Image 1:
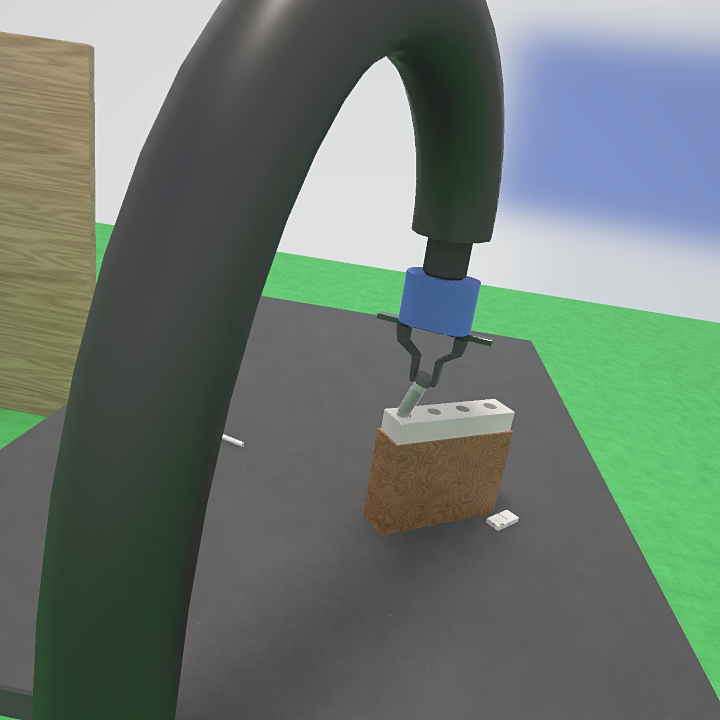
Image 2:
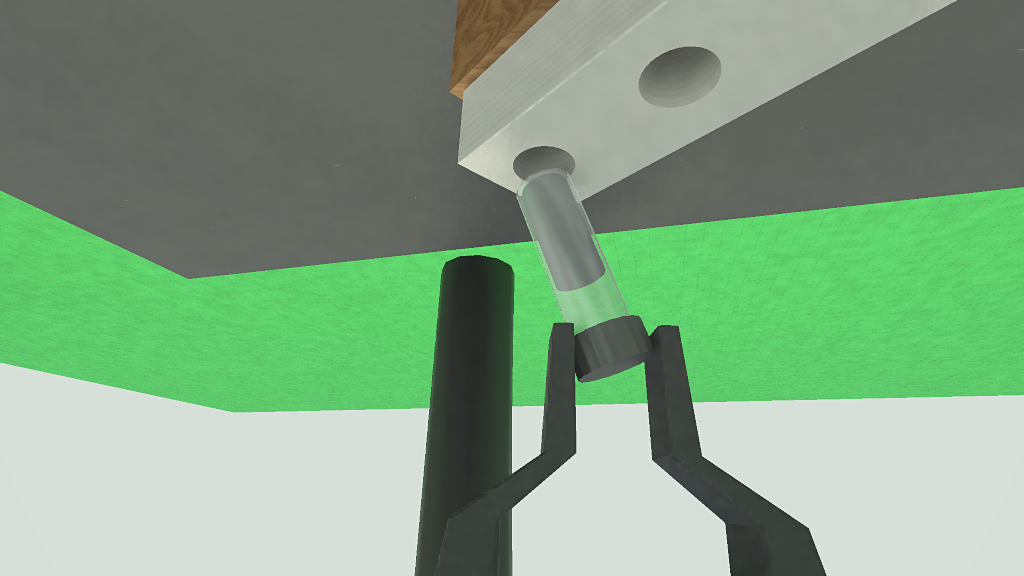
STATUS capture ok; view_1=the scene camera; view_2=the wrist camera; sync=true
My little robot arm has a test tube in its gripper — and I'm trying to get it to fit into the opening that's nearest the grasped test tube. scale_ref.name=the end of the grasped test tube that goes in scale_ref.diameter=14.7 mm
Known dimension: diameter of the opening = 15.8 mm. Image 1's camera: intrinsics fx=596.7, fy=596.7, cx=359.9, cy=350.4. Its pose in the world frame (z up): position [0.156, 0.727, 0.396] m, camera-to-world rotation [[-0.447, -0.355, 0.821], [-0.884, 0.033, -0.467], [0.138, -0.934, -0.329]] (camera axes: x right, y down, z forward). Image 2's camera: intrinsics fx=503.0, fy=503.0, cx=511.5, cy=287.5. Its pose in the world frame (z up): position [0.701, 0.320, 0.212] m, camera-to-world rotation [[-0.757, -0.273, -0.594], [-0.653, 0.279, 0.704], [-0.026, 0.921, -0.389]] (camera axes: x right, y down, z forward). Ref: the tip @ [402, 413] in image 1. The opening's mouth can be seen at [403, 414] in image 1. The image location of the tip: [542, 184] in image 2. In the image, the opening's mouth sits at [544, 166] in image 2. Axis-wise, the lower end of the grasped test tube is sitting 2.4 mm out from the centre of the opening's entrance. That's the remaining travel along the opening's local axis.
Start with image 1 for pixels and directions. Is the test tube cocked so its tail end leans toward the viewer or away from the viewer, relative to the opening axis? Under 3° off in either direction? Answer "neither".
Toward

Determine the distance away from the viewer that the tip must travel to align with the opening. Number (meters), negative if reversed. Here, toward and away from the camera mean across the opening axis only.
+0.004

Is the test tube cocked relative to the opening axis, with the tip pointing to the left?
Yes

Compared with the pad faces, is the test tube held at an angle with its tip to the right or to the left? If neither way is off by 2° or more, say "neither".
Left
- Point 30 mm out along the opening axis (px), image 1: [408, 388]
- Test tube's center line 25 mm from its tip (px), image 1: [413, 395]
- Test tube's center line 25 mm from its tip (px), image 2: [576, 267]
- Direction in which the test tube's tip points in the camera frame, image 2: [-0.31, -0.88, 0.36]
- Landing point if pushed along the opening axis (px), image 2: [542, 176]
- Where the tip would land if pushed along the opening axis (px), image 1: [402, 415]

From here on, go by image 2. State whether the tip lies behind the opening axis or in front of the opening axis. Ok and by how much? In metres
Behind, 0.004 m

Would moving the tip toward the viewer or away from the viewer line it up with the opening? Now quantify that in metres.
Toward, 0.004 m
